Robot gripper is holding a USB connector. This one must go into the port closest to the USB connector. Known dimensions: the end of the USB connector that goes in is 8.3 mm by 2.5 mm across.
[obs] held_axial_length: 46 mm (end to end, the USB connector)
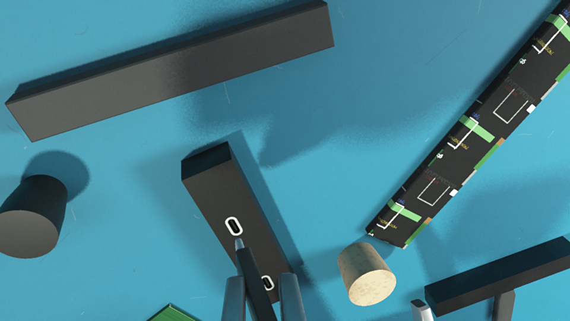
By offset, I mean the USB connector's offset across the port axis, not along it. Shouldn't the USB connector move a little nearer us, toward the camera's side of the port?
No

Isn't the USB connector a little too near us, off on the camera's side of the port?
Yes

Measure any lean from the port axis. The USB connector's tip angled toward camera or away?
toward

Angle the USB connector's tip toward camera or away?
away

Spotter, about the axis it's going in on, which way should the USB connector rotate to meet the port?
Counterclockwise

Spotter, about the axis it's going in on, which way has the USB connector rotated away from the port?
Clockwise

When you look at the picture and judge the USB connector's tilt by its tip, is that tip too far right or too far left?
The tip is too far left.
